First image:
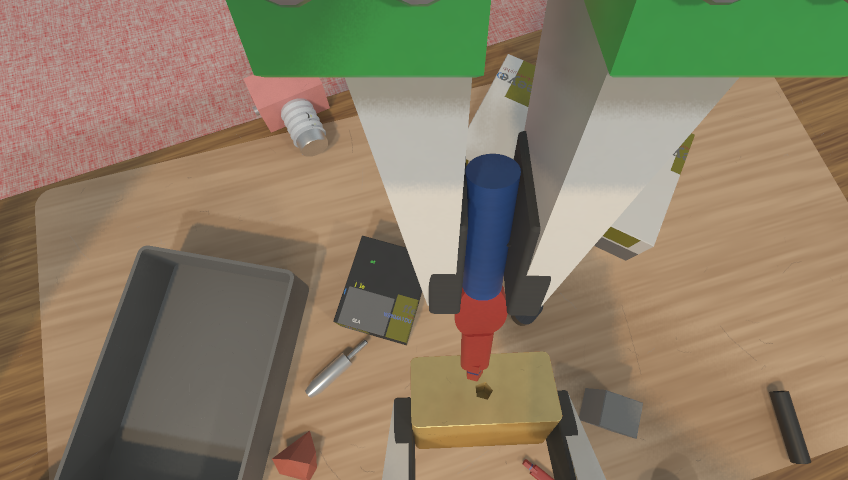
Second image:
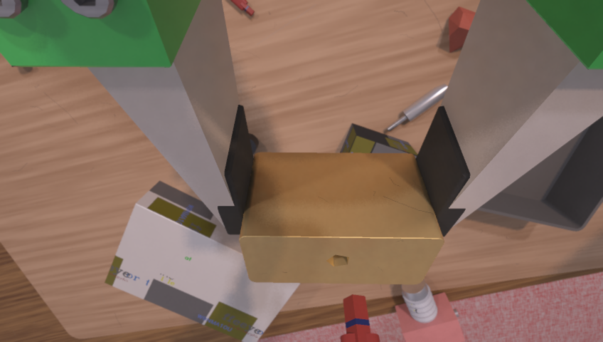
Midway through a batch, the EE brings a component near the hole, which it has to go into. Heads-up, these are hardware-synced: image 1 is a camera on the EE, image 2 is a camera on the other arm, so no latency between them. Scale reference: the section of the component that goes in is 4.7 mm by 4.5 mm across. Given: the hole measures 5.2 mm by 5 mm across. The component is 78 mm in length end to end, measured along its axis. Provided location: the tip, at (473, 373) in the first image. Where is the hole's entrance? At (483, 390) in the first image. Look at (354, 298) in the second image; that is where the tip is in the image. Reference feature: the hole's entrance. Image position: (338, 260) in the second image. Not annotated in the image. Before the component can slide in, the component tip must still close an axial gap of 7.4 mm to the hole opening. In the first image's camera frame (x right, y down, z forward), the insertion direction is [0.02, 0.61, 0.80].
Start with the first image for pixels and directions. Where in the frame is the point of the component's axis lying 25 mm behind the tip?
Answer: (477, 334)
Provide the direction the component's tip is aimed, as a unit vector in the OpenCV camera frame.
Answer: [0.05, 0.61, 0.79]
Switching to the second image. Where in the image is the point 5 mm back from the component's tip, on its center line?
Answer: (357, 323)
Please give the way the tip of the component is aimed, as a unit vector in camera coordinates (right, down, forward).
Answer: [-0.01, -0.71, 0.71]
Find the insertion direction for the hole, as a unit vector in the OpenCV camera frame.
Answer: [0.02, -0.71, 0.71]
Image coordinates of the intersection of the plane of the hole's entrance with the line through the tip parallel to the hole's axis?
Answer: (351, 266)
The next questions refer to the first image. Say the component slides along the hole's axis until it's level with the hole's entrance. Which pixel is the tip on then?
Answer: (472, 383)
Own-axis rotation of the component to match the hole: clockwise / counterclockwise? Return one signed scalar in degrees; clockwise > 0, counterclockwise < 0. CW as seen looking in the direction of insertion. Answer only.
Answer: -0.6
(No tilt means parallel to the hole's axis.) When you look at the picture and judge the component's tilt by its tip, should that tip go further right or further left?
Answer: The tip should go further left.
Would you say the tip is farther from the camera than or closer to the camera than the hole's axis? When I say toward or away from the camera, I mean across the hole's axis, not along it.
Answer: farther
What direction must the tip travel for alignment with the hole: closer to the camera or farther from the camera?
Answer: closer
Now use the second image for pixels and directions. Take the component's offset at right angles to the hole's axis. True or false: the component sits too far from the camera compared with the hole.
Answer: True
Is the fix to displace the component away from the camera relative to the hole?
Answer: No
